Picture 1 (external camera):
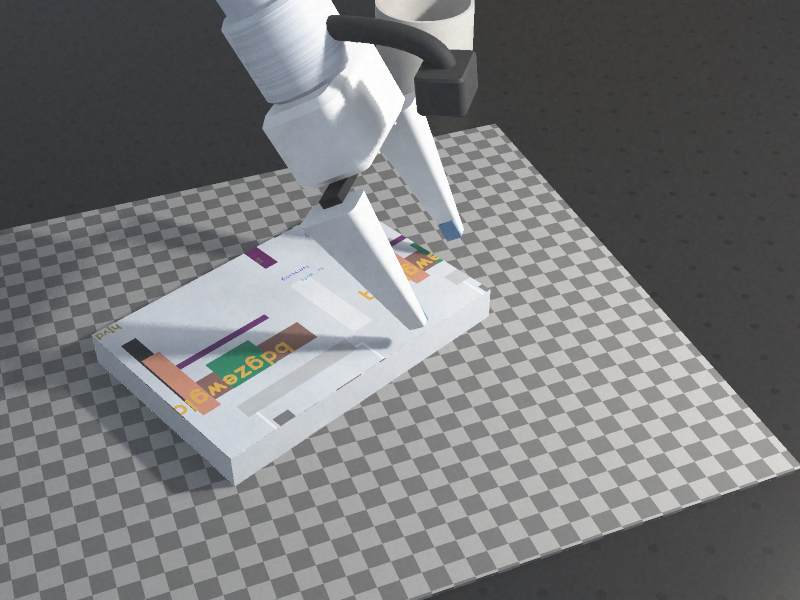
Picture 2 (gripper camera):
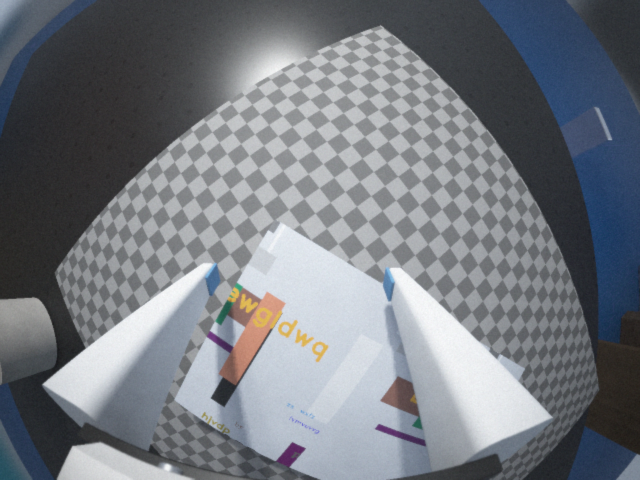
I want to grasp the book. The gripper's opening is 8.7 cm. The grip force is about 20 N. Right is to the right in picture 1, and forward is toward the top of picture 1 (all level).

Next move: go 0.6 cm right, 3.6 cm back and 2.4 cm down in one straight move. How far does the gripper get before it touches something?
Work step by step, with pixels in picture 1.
Path of the gripper's tip: (438, 278) to (448, 342)
Height above the table: 3.8 cm to 1.5 cm
After 2.2 cm, a finger hits the book at (453, 271).
Answer: About 2.2 cm
